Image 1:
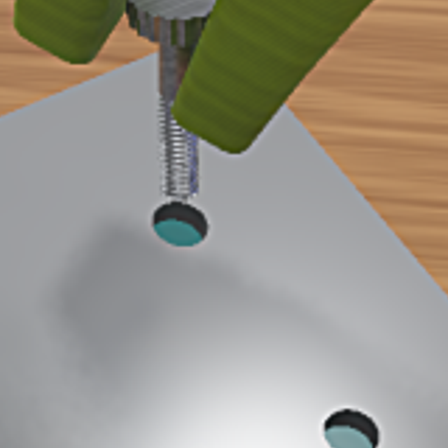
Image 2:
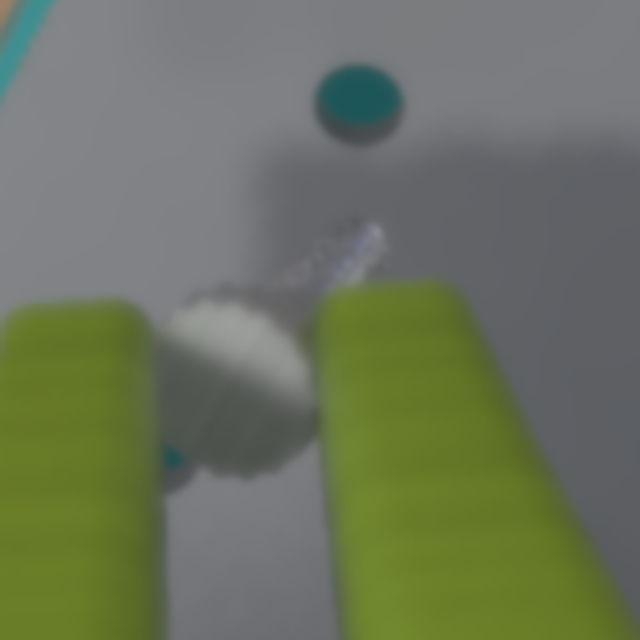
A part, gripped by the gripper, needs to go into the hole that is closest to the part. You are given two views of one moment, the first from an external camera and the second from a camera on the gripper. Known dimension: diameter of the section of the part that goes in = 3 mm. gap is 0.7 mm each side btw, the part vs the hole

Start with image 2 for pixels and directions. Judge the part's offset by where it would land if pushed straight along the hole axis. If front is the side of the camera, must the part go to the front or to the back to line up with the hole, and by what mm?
To the front, 3.3 mm.

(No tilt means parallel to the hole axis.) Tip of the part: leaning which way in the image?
Right

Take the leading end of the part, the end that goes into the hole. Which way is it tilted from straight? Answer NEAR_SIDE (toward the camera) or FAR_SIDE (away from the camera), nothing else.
FAR_SIDE
